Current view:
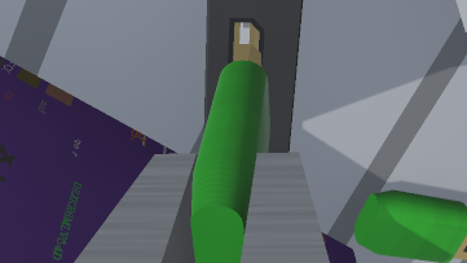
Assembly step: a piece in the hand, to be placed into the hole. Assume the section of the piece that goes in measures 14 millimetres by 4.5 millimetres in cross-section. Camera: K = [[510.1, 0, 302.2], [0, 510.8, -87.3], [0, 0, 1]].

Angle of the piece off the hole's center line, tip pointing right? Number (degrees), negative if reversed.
11
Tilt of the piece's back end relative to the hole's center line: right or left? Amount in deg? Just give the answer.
Left, 11°
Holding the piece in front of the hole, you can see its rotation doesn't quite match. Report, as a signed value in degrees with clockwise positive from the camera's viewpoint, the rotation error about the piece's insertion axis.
-6 degrees
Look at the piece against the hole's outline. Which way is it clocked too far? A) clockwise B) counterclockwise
B
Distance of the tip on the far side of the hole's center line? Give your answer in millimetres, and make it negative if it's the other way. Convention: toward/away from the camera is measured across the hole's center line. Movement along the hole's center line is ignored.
2
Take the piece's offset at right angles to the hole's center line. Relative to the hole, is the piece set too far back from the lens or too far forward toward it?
Too far back from the lens, 2 mm.
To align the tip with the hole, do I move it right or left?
Left
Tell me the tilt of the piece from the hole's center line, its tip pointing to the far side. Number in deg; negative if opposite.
2
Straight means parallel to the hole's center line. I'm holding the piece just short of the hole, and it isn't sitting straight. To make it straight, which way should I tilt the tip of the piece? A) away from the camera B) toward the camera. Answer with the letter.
B
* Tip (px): [251, 73]
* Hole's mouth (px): [245, 53]
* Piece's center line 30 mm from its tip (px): [228, 197]
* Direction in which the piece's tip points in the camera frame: [0.01, -0.31, 0.95]
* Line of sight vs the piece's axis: 36°
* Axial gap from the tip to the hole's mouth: 4 mm
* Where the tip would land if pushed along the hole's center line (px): [249, 60]
